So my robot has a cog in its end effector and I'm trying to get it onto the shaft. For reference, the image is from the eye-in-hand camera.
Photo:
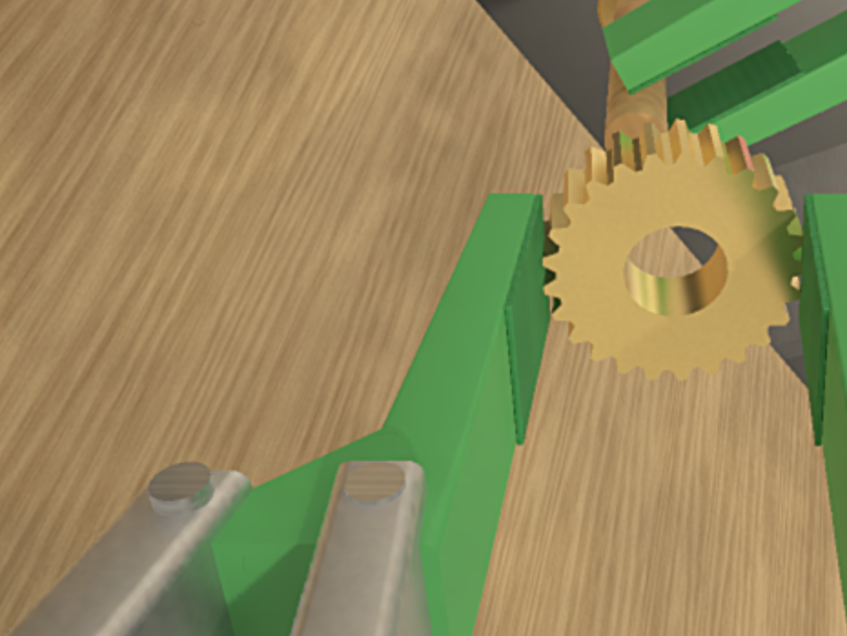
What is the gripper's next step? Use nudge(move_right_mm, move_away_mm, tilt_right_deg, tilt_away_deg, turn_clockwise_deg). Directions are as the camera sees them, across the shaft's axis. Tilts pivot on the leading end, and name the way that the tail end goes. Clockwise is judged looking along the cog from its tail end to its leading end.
nudge(-4.7, 0.8, -3, 0, 0)
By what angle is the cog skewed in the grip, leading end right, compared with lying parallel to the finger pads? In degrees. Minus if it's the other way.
-6
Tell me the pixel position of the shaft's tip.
(636, 141)
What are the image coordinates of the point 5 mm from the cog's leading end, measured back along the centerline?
(673, 254)
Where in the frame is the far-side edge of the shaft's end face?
(636, 170)
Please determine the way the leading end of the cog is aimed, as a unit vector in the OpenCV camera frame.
[-0.09, -0.46, 0.88]
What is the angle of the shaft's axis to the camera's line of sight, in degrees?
25 deg
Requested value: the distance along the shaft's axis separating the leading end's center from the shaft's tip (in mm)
30.3 mm
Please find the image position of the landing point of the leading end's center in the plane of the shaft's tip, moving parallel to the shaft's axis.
(667, 136)
